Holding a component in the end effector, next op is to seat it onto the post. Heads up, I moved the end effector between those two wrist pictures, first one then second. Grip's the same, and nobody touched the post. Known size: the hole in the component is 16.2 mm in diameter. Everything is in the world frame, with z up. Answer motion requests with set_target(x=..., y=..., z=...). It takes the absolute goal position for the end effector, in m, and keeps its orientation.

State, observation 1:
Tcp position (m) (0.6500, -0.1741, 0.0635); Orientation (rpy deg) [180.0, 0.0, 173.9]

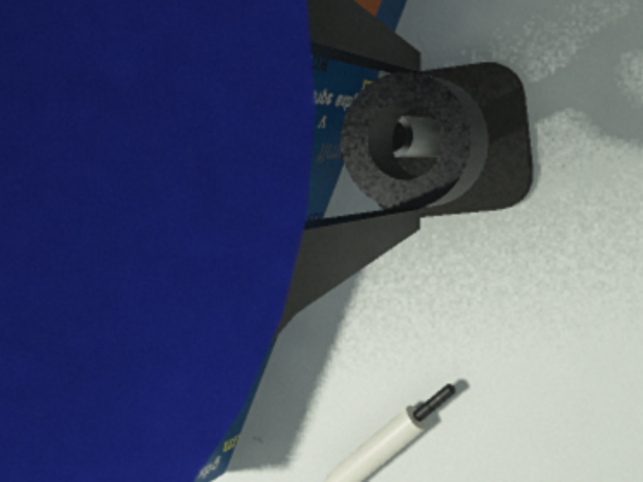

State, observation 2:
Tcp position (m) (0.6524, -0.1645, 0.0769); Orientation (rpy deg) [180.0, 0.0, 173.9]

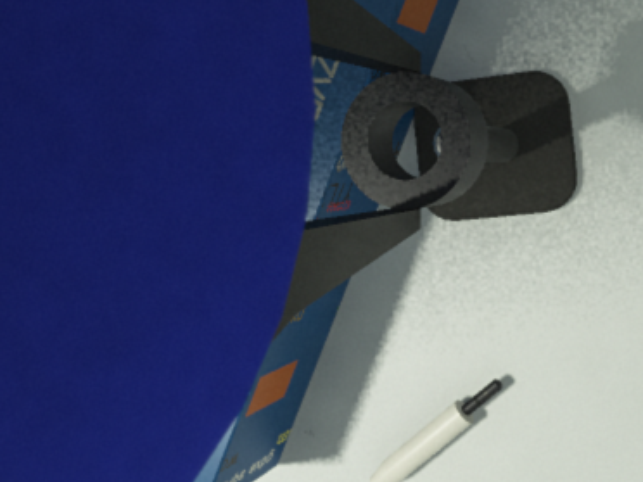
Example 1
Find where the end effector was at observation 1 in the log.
(0.6500, -0.1741, 0.0635)
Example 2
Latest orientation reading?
[180.0, 0.0, 173.9]
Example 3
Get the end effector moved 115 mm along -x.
set_target(x=0.5374, y=-0.1645, z=0.0769)
